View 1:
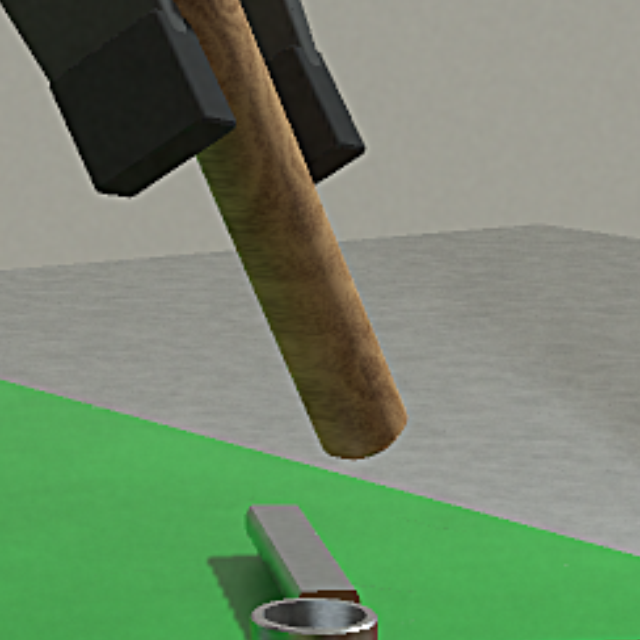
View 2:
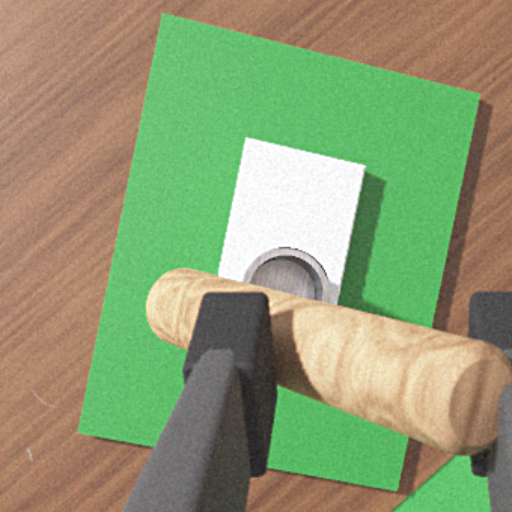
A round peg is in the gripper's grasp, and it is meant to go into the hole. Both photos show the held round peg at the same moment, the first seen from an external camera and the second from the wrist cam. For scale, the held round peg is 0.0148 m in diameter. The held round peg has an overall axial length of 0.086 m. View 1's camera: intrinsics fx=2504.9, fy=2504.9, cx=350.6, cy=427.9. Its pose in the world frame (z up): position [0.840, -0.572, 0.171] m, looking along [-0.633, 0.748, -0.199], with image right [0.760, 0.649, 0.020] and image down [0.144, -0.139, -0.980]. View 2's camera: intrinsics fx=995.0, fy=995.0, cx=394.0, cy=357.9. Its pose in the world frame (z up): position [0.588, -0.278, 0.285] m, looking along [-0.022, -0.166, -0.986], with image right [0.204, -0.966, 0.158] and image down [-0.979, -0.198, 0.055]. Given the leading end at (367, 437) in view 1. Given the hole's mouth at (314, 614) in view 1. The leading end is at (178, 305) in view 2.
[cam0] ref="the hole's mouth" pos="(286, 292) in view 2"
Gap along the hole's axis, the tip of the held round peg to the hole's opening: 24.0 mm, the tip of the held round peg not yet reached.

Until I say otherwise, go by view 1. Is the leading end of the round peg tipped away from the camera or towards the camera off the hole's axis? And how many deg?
Away, 22 deg
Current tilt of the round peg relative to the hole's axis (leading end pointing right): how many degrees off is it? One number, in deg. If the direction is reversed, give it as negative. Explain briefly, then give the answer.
Leading end at (367, 437)
50 mm back along its center line: (258, 178)
If it were straight, that would be at (374, 127)
The difference has a component of 113.3 px left
At about 6.47 px/mm, that's 113.3 / 6.47 = 17.5 mm
Its tail end leans asin(17.5 / 50) = 20° that way, so its leading end points right
Final answer: +20
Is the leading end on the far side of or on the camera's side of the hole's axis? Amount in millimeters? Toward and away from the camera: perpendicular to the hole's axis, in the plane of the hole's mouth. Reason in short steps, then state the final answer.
Leading end at (367, 437), hole at (314, 614)
Gap along the axis ≈ 24.0 mm
Pushed straight in, it lands at (364, 581)
Its miss has a component of 34.1 px away from the camera
Scale that way ≈ 1.66 px/mm
Offset = 34.1 / 1.66 = 20.5 mm
Final answer: Far side, 20.5 mm
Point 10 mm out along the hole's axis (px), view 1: (315, 552)
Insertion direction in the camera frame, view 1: [-0.02, 0.98, 0.20]
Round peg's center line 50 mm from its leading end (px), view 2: (322, 351)
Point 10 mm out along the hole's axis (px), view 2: (288, 291)
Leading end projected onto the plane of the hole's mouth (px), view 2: (184, 305)
